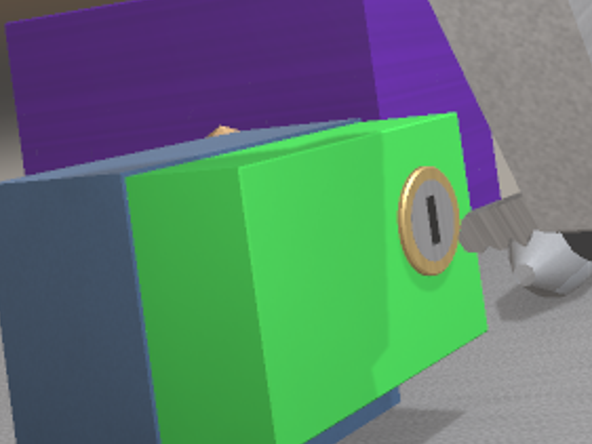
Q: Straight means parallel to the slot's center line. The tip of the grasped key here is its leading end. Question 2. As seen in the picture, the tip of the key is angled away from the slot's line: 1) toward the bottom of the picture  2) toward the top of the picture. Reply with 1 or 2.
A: 1
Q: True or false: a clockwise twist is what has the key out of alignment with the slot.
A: False
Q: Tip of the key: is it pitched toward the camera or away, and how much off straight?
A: Away, 7.9°
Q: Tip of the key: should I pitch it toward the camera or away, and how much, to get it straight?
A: Toward, 7.9°
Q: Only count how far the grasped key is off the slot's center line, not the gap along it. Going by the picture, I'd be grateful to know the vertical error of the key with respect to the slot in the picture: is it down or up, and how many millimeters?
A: Down, 3.8 mm
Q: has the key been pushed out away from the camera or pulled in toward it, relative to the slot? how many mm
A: pulled in toward the camera, 6.4 mm
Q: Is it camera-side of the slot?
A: Yes.
